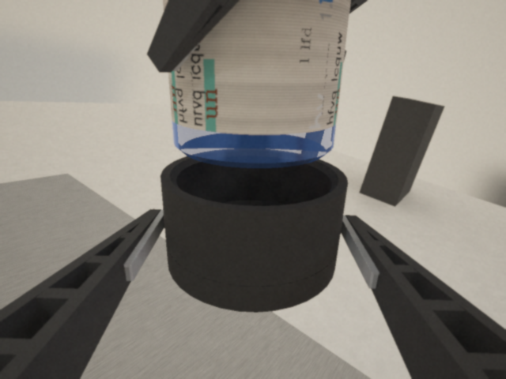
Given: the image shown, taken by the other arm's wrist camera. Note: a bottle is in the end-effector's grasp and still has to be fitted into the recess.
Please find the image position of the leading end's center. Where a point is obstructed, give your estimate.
[253, 146]
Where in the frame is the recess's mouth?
[254, 171]
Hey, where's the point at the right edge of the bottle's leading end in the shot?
[324, 147]
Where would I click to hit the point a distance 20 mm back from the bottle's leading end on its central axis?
[254, 81]
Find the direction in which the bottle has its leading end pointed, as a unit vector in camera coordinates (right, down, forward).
[-0.02, 0.93, 0.37]
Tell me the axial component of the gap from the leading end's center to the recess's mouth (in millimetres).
10.0
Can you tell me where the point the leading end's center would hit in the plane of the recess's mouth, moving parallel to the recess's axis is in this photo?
[252, 175]
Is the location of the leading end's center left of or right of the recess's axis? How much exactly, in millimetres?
0.5 mm left
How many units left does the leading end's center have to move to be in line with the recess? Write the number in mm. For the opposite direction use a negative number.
-0.5
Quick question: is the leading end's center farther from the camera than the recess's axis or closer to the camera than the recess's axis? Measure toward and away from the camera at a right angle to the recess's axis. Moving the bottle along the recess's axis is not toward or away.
Closer
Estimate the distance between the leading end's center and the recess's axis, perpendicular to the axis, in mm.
3.9
